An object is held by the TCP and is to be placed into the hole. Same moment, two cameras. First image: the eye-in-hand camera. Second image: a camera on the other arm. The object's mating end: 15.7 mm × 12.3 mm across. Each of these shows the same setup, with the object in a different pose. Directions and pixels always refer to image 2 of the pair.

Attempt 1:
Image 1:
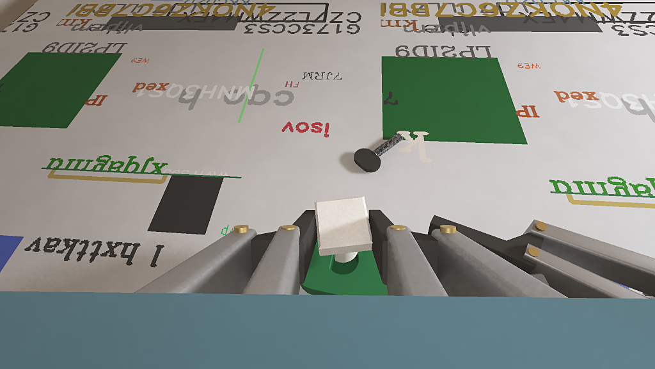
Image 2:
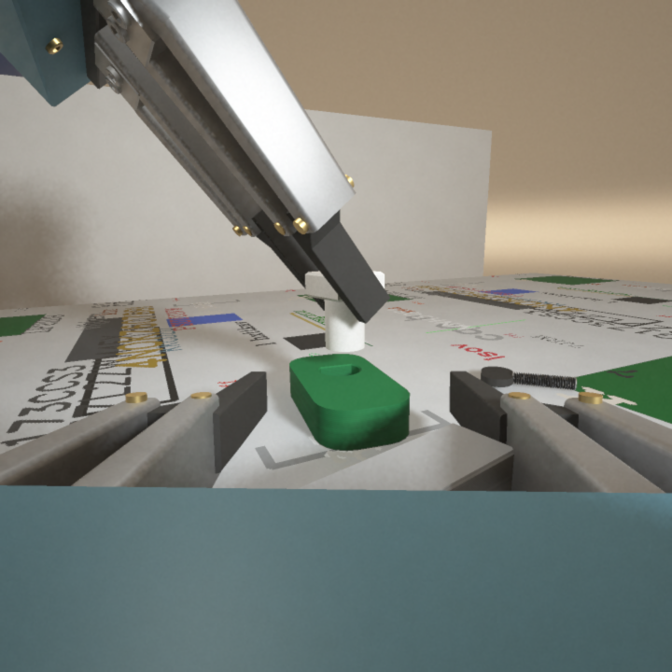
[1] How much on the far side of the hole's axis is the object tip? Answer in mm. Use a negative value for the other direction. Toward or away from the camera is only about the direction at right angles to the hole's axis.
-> 1

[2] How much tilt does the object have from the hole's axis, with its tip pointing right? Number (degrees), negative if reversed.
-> 0

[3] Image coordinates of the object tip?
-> [345, 346]

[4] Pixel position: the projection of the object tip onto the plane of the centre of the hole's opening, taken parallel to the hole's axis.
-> [345, 368]

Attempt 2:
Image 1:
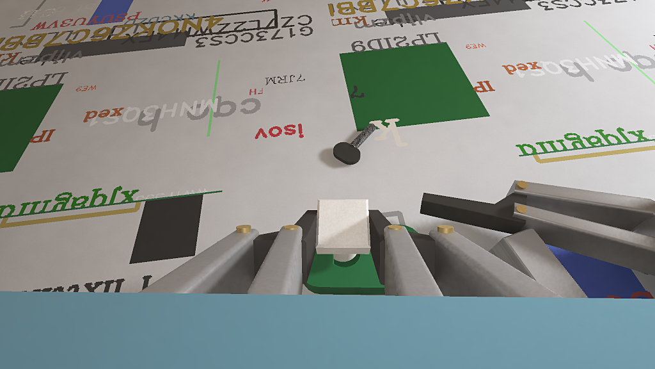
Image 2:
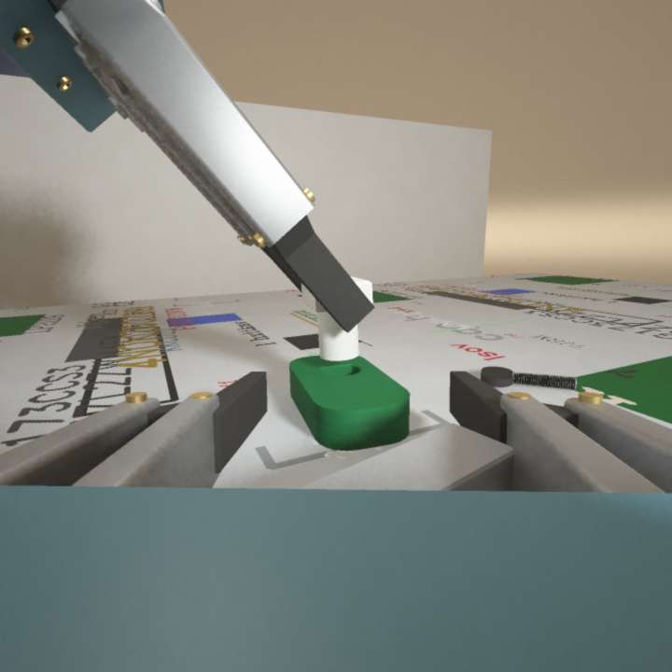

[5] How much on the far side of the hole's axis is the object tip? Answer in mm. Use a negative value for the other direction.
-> 0

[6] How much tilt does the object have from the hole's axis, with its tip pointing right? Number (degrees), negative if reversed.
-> 3

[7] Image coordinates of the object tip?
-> [339, 354]

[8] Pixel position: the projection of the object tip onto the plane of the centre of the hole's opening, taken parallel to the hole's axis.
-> [339, 368]

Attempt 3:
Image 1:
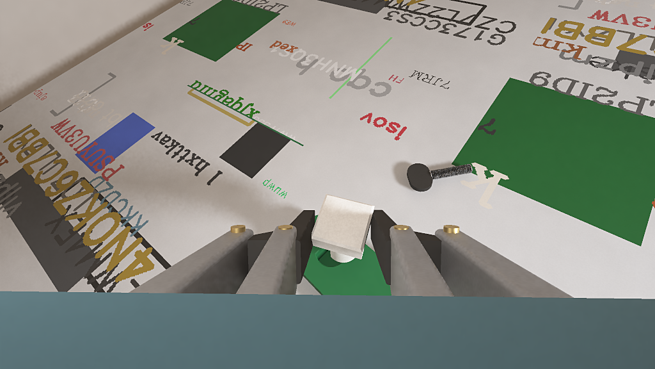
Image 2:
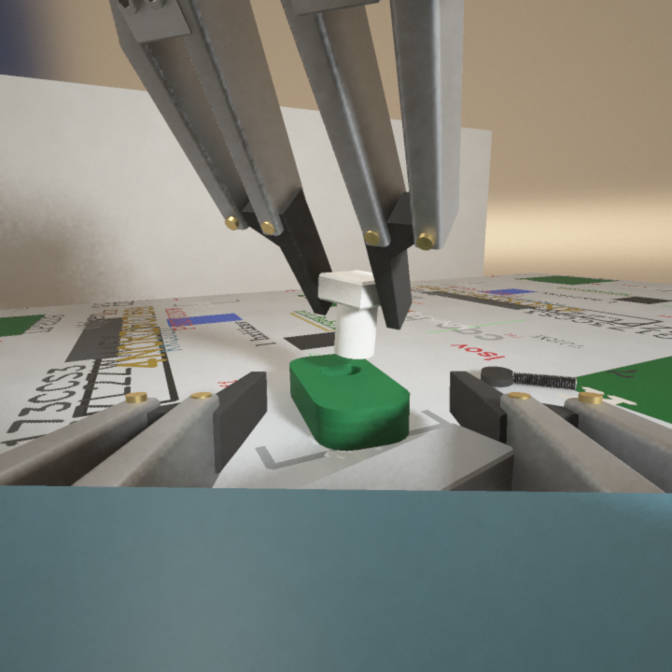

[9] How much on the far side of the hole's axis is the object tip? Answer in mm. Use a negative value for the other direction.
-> -5

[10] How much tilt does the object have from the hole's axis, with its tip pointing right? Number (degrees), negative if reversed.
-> -5

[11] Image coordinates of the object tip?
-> [353, 351]

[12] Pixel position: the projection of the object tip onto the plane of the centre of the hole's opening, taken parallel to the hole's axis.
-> [353, 372]

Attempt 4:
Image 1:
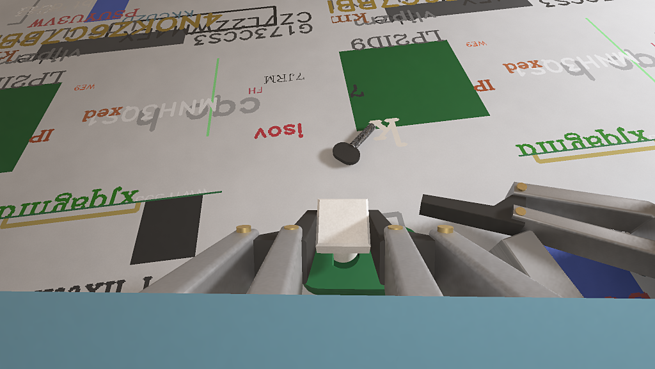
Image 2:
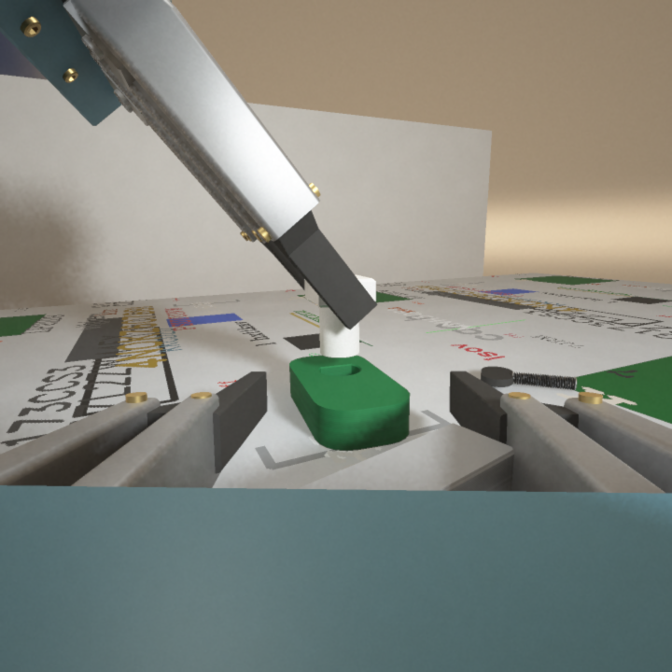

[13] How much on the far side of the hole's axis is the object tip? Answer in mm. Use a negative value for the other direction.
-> 0

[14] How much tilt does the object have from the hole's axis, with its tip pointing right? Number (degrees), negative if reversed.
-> 0

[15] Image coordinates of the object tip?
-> [339, 352]

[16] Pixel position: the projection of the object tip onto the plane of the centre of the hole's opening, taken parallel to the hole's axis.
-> [339, 369]

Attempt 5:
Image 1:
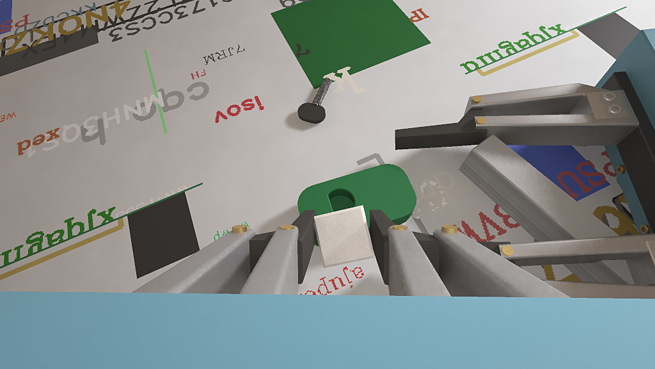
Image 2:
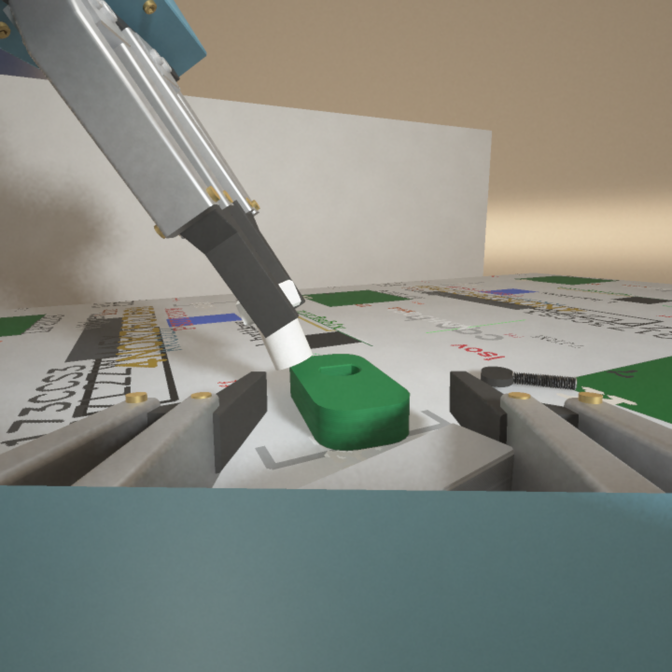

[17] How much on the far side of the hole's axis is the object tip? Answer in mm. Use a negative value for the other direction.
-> -3

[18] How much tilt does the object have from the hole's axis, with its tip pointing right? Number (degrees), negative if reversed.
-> 21

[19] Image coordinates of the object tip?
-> [294, 361]

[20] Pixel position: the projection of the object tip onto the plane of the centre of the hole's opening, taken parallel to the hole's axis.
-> [294, 373]

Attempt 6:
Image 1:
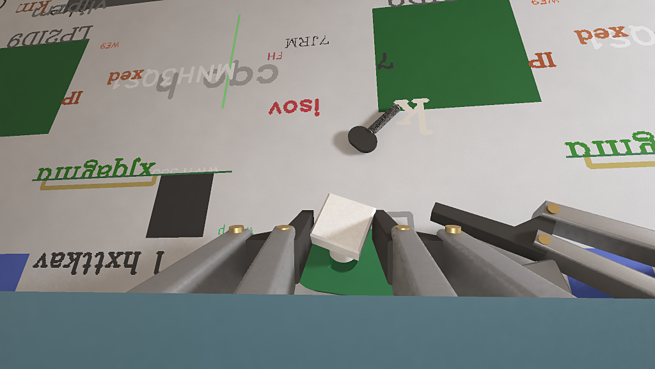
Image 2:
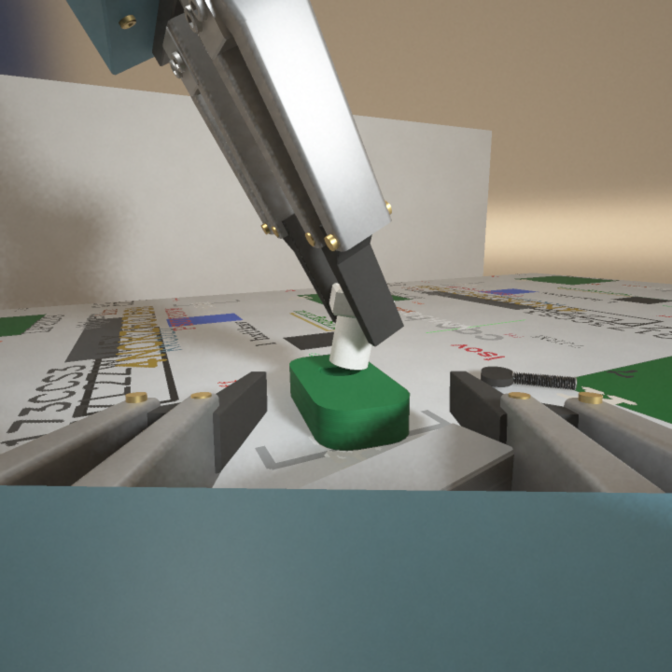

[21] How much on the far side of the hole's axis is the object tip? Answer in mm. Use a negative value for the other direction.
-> 0

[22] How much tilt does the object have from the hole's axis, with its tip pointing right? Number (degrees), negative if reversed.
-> -11

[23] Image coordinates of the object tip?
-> [348, 362]

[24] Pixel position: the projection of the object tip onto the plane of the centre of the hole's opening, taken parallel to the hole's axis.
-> [348, 368]
